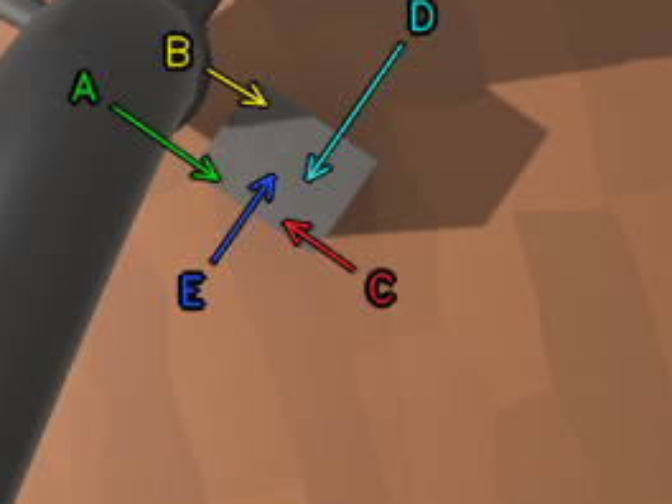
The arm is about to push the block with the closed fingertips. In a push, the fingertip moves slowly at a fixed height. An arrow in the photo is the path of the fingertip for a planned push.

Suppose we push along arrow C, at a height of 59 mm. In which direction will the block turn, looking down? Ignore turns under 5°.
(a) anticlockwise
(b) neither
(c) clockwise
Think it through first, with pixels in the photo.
The push goes from [352, 268] to [286, 223].
In the photo, it goes mostly left.
The center of mass is at [284, 161].
The push's line passes below the center of mass.
Pushing left, below the center of mass, turns it clockwise.
Answer: c
